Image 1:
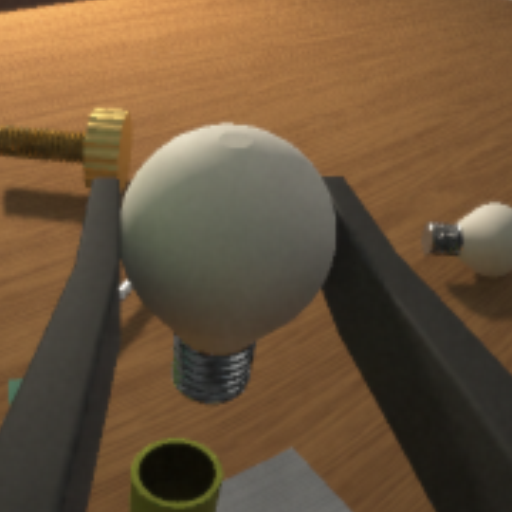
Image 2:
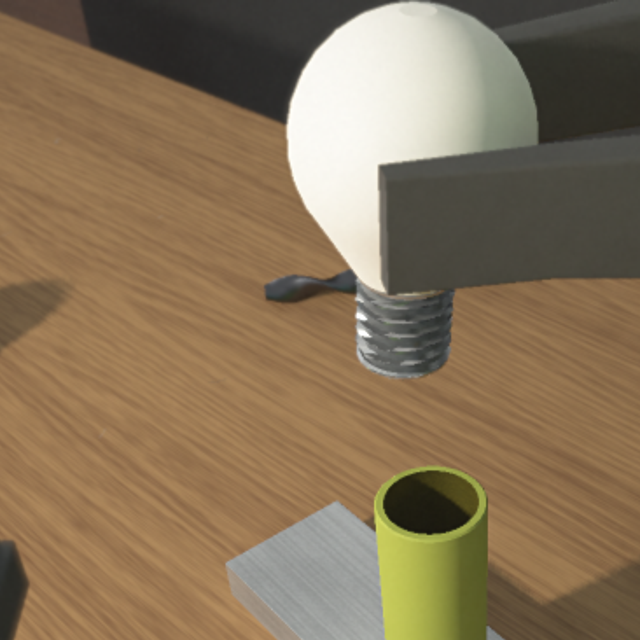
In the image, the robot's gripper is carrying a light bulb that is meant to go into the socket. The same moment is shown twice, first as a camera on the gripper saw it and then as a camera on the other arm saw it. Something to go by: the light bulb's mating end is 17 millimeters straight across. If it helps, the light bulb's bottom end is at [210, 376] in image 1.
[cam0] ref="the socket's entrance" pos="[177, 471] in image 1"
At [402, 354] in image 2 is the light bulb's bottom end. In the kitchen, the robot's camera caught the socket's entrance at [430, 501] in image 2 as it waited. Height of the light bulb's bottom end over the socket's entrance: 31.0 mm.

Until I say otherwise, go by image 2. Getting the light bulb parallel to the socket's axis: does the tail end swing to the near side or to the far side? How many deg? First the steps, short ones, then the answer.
If it were straight, the light bulb would be seen about 56° from end-on
It's seen about 56° from end-on
Its tail end leans 56 - 56 = 0°
Answer: 0°
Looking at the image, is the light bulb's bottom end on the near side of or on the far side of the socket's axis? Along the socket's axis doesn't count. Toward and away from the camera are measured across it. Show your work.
Image 2: bottom at [402, 354], socket at [430, 501]
Image 1: bottom at [210, 376], socket at [177, 471]
Let g be the gap along the axis, d the offset away from image 2's camera, and s the offset to the right in image 2
s ≈ -3.9 mm
In image 2 it looks 26.2 mm out along the axis: 0.75 g + 0.67 d + 0.01 s = 26.2
In image 1 it looks 4.8 mm across the axis (right is positive): 1.0 d - 0.06 s = 4.8
Solving: g = 30.9 mm, d = 4.6 mm
Answer: far side
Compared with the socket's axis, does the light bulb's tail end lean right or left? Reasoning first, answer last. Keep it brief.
Bottom at [402, 354]
50 mm back along its center line: [415, 66]
If it were straight, that would be at [387, 67]
The difference has a component of 28.2 px right
At about 6.88 px/mm, that's 28.2 / 6.88 = 4.1 mm
Its tail end leans asin(4.1 / 50) = 5° that way, so its bottom points left
Answer: right
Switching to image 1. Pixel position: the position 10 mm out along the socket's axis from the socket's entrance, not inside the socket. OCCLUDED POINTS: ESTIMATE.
[179, 447]
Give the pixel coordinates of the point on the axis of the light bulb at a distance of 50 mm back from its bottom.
[232, 180]
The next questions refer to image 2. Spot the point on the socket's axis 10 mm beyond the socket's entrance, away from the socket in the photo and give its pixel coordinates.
[429, 461]
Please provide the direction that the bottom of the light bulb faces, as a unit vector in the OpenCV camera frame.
[-0.02, 0.73, 0.68]
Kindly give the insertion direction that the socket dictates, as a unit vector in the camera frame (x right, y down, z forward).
[0.07, 0.73, 0.68]
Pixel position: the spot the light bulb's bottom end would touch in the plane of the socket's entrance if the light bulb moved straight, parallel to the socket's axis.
[409, 486]
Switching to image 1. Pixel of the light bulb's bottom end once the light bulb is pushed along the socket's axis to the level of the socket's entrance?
[198, 461]
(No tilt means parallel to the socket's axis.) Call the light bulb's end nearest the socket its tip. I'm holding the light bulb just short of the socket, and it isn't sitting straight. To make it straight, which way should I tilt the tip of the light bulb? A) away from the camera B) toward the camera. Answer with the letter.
B
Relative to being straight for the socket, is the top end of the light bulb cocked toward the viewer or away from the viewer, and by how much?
Toward the viewer, 5°
